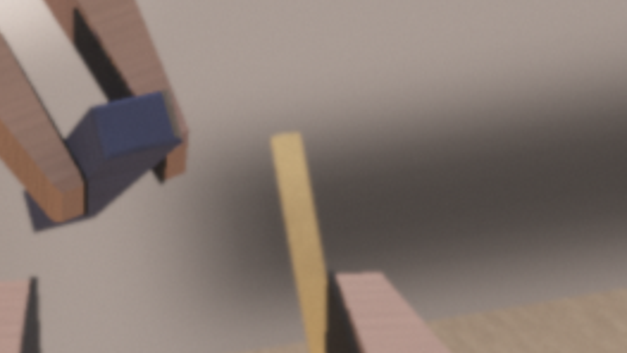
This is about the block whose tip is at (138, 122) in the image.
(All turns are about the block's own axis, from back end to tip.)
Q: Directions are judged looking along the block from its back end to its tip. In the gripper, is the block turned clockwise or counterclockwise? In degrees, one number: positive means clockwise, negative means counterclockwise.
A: -8
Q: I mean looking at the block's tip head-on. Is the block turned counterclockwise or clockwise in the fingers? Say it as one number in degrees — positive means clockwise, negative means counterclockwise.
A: 8
